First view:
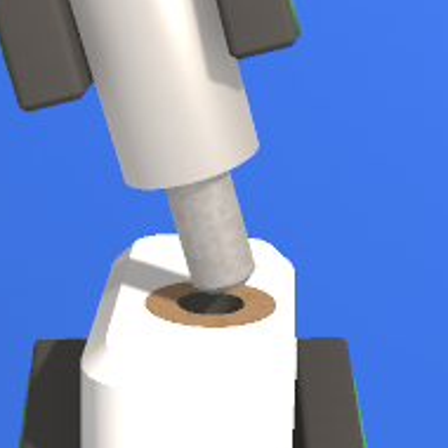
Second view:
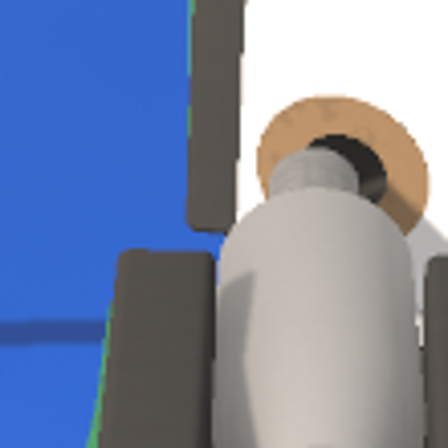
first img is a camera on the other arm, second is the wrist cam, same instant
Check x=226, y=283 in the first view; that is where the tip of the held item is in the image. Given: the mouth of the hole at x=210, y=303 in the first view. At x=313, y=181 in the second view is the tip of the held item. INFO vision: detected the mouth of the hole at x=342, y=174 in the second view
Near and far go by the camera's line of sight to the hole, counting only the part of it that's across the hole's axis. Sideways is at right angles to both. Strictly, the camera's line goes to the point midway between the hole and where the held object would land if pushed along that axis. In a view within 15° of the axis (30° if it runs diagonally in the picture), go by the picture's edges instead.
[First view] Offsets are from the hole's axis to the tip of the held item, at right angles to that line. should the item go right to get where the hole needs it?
no
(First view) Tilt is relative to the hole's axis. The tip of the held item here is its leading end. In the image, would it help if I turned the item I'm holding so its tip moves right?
No
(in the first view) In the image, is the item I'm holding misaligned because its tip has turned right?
Yes
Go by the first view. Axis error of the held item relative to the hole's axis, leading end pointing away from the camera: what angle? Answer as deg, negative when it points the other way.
2.3
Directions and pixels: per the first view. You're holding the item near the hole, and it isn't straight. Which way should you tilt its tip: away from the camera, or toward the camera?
toward
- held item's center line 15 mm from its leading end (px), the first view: x=178, y=115
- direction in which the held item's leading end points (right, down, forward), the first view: [0.25, 0.88, 0.39]
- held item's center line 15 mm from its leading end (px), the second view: x=316, y=309
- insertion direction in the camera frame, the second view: [0.23, -0.51, 0.83]
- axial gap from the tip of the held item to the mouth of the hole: 2.0 mm
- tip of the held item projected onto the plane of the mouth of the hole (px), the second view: x=322, y=165
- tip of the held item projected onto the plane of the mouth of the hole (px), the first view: x=225, y=305
